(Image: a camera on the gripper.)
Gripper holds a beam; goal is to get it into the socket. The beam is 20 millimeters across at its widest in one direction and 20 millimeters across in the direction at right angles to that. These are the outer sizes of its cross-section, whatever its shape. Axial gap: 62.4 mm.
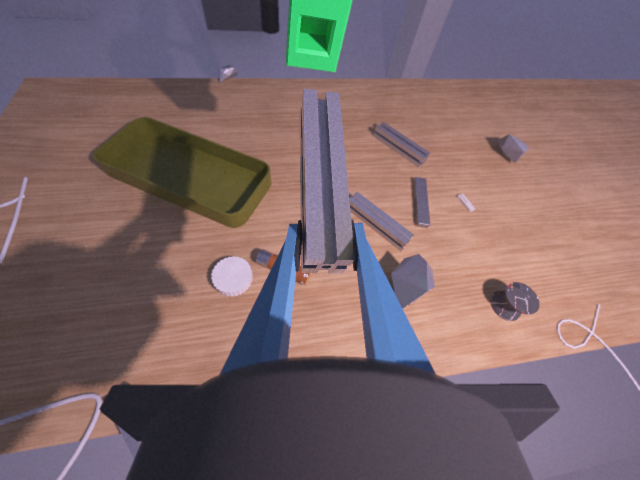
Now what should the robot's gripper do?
It's lined up and straight, so slide it straight in.
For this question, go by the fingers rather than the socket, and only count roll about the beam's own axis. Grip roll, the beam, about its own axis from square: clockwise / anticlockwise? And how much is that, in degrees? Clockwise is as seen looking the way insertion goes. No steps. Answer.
clockwise, 11°
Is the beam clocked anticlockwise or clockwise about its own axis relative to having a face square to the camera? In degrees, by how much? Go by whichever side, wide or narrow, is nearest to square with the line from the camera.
clockwise, 12°
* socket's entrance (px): (315, 37)
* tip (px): (318, 105)
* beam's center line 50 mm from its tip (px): (322, 178)
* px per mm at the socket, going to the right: 1.5
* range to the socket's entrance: 22.9 cm
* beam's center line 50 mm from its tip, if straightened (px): (322, 177)
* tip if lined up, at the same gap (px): (318, 105)
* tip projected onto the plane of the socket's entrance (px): (315, 37)
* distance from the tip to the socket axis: 0.2 mm
